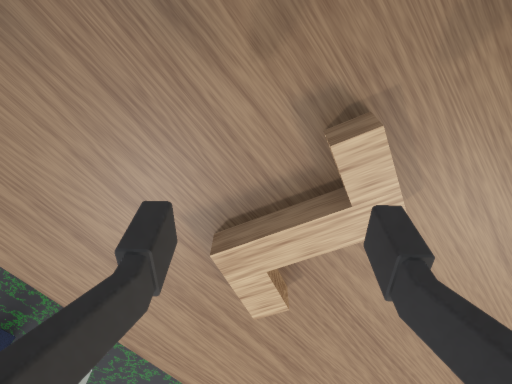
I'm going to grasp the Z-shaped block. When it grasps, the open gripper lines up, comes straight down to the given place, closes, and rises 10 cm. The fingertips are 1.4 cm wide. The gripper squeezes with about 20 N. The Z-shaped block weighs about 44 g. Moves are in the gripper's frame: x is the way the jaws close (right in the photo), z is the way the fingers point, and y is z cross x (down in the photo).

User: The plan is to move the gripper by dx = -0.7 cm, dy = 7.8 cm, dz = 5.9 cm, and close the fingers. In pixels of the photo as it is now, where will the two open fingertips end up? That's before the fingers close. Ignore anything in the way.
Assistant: [201, 269] and [303, 271]

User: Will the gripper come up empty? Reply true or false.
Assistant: false
